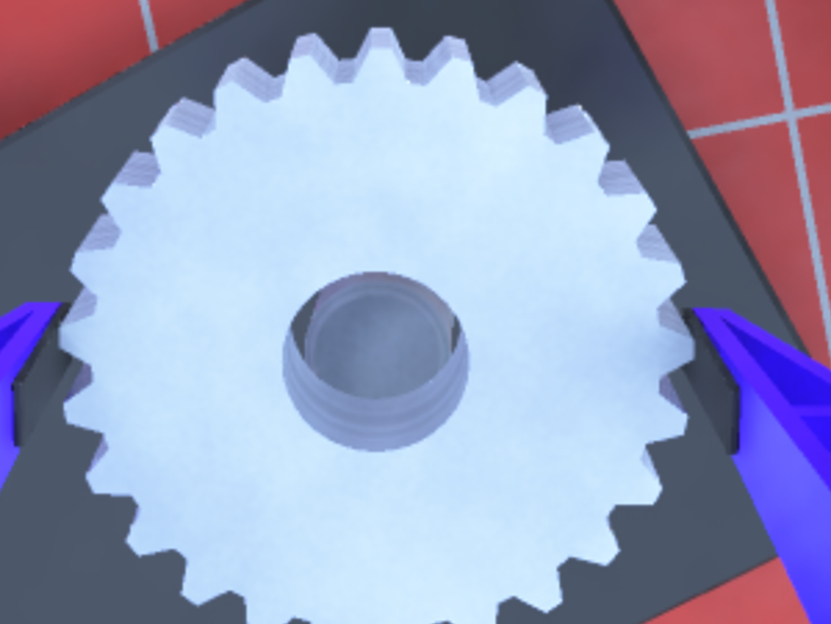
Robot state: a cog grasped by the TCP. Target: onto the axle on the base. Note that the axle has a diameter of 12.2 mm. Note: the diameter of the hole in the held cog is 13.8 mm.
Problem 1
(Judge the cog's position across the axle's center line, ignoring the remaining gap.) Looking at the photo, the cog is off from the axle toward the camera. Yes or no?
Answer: Yes
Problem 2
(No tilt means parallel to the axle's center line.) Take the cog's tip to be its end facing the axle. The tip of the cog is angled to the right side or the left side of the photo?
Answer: It is angled to the left side.
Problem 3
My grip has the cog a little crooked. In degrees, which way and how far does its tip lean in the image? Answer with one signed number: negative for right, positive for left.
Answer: 3°
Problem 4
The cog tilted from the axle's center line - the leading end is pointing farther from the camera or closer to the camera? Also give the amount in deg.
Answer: 1 degree closer
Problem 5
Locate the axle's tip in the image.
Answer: (376, 356)
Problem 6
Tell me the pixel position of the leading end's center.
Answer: (376, 316)
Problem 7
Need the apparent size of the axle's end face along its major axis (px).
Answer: 124
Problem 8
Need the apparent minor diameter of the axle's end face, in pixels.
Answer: 119
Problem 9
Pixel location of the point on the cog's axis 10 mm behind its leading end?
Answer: (375, 358)
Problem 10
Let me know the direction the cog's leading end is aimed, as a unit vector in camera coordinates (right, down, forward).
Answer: [0.01, -0.15, 0.99]
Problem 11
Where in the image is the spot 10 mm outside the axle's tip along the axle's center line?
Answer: (369, 398)
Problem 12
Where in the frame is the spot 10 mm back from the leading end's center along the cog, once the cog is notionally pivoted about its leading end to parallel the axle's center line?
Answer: (368, 355)
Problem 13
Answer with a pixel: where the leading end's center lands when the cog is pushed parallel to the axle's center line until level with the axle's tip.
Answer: (378, 304)
